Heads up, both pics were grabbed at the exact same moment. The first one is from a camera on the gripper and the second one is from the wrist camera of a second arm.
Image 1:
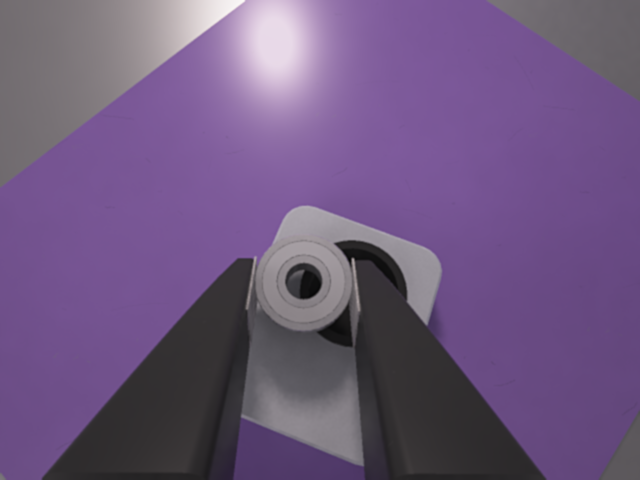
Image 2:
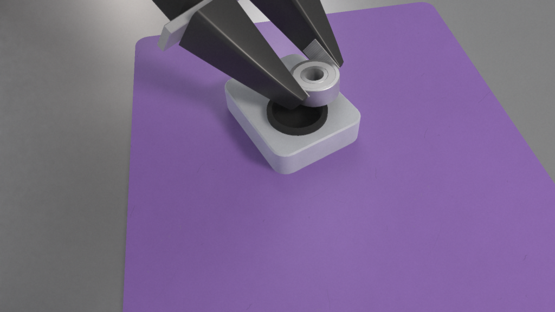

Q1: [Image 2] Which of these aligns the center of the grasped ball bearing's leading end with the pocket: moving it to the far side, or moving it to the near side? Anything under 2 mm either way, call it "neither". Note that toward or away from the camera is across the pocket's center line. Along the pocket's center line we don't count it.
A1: near side
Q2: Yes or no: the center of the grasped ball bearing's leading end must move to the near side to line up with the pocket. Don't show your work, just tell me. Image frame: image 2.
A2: yes
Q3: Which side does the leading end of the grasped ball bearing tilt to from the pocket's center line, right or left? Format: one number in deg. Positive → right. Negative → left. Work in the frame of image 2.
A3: 3.0
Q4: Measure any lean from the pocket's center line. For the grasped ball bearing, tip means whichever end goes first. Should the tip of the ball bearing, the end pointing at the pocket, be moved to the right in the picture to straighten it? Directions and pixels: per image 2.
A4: No
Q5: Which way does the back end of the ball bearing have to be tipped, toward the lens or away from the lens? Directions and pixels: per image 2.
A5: Toward the lens
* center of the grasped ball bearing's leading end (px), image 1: (303, 287)
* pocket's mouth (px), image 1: (353, 291)
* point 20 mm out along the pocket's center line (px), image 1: (360, 278)
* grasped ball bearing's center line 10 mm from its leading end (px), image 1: (303, 282)
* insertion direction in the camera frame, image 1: [-0.04, 0.33, 0.94]
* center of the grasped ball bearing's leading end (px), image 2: (314, 90)
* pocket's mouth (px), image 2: (297, 108)
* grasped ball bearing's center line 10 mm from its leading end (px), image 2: (314, 78)
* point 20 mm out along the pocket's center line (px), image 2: (297, 86)
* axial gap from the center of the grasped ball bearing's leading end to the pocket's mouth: 3.1 mm
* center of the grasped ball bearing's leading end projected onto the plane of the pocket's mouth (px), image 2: (314, 93)
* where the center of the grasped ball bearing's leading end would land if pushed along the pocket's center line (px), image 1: (303, 288)
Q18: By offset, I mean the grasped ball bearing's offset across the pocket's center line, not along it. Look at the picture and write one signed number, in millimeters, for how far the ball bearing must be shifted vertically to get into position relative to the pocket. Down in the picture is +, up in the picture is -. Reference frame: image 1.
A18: +0.6 mm
